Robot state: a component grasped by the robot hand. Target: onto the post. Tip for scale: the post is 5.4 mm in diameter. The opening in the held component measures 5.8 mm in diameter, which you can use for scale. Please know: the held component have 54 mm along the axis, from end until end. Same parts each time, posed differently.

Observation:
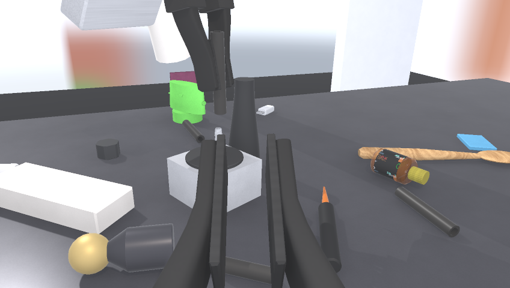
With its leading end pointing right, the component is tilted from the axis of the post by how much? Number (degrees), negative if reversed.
1
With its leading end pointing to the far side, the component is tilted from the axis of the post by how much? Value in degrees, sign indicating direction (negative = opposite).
2
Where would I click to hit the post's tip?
(218, 128)
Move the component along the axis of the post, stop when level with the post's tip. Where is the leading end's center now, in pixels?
(220, 127)

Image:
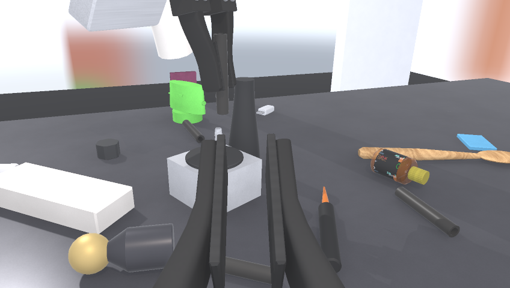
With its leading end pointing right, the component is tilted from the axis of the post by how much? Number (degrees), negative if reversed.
1
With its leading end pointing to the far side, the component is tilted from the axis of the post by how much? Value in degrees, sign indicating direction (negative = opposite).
0
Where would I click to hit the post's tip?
(218, 128)
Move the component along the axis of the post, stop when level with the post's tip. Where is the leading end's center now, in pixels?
(223, 123)

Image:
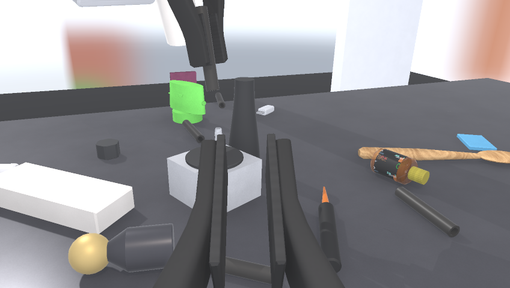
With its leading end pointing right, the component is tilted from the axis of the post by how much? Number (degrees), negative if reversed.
7
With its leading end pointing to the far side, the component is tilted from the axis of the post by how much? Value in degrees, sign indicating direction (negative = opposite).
-15
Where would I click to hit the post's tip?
(218, 128)
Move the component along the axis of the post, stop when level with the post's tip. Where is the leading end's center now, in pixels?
(213, 127)
